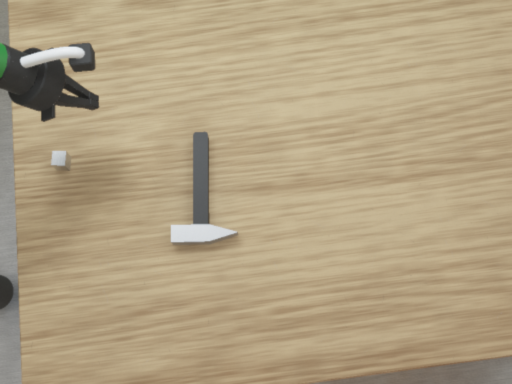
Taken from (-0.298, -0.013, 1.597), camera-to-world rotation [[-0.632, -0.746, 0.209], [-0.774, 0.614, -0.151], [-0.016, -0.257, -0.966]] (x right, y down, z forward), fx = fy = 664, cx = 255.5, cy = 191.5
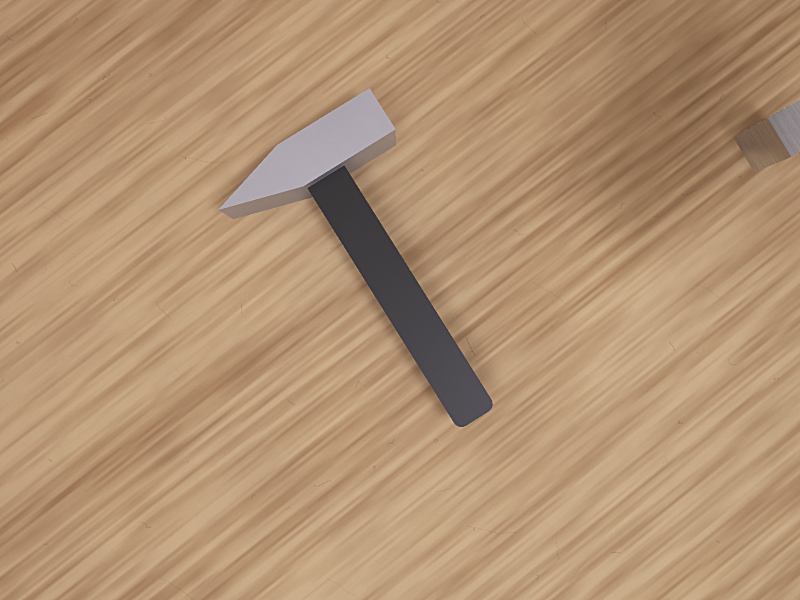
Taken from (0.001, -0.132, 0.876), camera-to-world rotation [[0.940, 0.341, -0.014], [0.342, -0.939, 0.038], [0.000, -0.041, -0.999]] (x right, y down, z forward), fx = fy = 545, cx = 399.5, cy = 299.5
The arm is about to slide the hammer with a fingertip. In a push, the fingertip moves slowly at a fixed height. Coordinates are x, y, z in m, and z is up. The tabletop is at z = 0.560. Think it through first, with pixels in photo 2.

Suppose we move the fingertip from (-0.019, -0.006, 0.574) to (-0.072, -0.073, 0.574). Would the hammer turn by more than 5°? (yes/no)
Center of mass: (327, 169)
Path: (443, 99) to (313, 179)
Looking along the push, its line passes 0.001 m left of the center of mass.
That leaves almost no lever to turn it.
Answer: no
